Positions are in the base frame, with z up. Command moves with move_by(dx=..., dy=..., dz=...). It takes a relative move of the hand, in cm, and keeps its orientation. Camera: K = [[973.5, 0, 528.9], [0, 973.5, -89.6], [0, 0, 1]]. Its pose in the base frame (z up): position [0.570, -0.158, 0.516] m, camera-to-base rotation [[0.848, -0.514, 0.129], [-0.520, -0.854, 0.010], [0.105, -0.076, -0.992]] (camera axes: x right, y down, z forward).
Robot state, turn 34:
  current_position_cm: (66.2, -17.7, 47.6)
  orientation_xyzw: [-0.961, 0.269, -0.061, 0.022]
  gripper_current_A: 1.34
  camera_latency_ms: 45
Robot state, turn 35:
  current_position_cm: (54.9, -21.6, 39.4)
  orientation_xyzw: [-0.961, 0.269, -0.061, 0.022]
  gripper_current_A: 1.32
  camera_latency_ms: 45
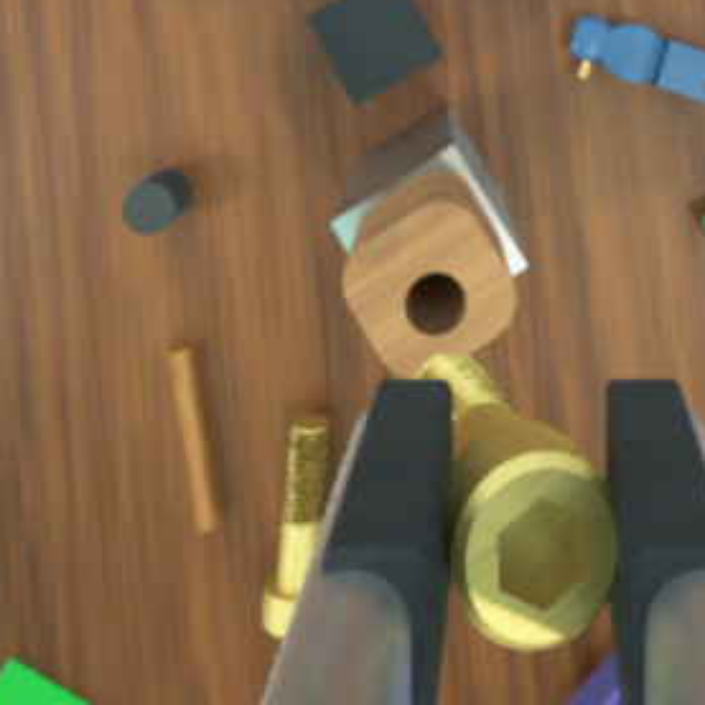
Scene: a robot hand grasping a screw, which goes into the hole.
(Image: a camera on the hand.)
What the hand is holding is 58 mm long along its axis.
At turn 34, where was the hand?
(66.2, -17.7, 47.6)
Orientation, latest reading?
[-0.961, 0.269, -0.061, 0.022]
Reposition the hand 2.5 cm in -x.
move_by(dx=-2.5, dy=0.0, dz=0.0)
